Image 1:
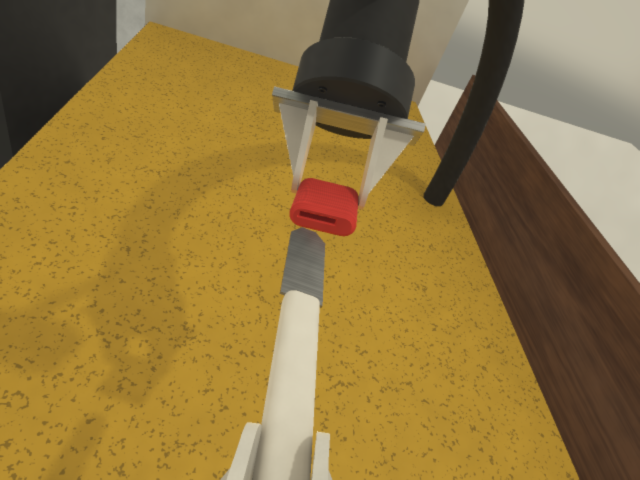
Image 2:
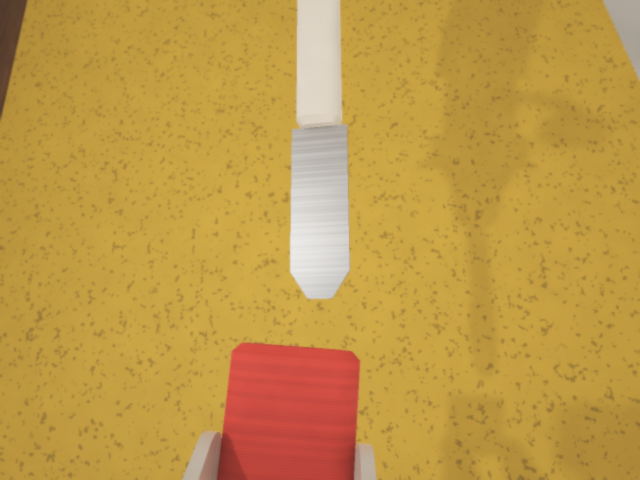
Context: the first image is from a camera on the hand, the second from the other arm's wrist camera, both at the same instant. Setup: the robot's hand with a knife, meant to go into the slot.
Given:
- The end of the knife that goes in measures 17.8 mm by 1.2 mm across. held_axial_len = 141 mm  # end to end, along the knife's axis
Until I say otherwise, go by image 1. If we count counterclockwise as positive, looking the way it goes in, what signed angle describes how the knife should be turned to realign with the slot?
11.0°
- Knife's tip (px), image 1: (308, 230)
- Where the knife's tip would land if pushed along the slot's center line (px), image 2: (316, 348)
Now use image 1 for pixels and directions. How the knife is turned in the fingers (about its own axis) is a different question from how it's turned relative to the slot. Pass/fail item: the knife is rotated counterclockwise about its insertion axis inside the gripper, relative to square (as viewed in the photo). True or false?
False
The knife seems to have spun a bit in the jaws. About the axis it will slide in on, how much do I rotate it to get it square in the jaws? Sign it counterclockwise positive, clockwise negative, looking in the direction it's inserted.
18.0°
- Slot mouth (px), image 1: (317, 218)
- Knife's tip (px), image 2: (320, 298)
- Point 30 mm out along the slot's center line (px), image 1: (309, 247)
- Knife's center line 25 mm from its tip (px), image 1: (305, 258)
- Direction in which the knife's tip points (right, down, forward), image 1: [0.03, -0.53, 0.85]
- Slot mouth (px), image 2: (307, 347)
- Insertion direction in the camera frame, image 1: [0.11, -0.51, 0.85]
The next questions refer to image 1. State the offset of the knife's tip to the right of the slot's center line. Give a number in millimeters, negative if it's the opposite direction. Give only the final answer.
-2.6
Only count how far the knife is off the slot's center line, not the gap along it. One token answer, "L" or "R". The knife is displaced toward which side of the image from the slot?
L
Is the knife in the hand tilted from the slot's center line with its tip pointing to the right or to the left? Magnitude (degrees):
4.6 degrees left
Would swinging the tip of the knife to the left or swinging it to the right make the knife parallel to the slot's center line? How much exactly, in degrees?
4.6 degrees right
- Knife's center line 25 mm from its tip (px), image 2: (319, 215)
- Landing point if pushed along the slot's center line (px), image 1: (312, 217)
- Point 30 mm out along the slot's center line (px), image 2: (315, 245)
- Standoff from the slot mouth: 14.3 mm
